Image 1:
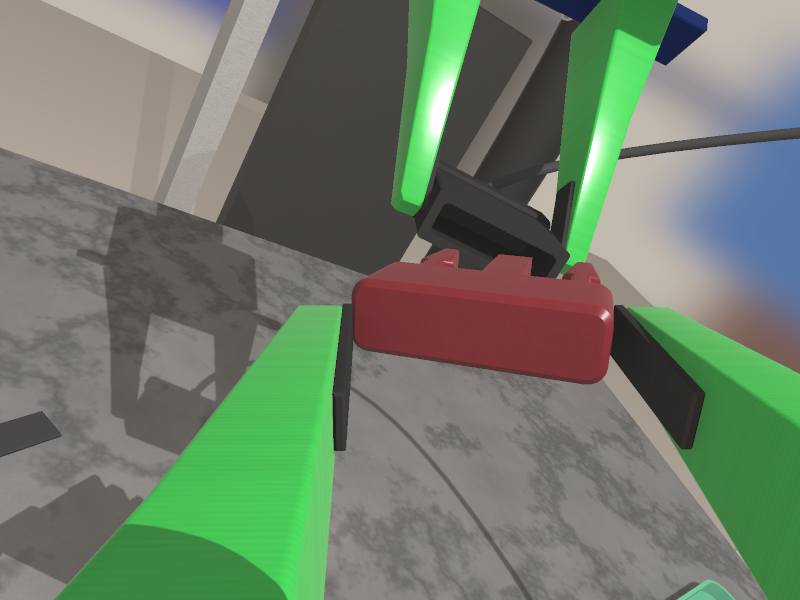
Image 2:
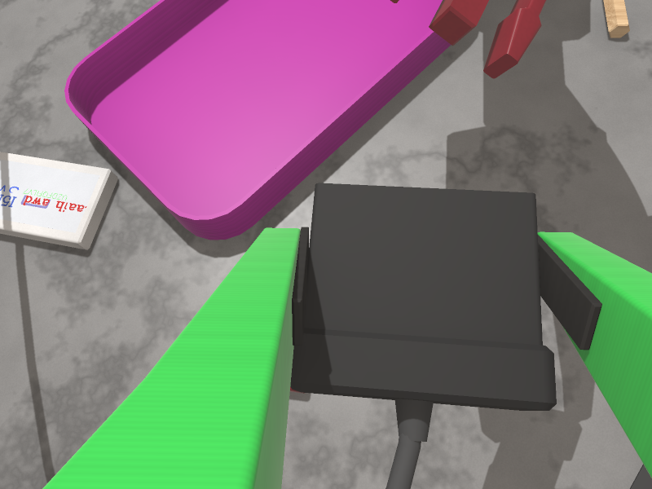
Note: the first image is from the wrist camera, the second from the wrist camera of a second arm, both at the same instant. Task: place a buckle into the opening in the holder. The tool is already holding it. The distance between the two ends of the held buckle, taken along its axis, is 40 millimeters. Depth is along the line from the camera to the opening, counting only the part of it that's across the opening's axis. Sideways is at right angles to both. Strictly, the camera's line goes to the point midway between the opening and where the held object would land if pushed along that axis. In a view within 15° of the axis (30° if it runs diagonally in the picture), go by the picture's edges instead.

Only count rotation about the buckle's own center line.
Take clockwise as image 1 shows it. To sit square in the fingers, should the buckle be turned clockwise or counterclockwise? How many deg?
2° counterclockwise
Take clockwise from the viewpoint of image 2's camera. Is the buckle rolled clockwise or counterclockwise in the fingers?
Counterclockwise
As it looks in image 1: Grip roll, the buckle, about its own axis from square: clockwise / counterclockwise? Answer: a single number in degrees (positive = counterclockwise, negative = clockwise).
-2
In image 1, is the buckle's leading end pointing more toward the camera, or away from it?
Away
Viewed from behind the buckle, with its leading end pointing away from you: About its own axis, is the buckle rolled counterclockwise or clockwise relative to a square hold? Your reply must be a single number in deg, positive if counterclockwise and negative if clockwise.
-2
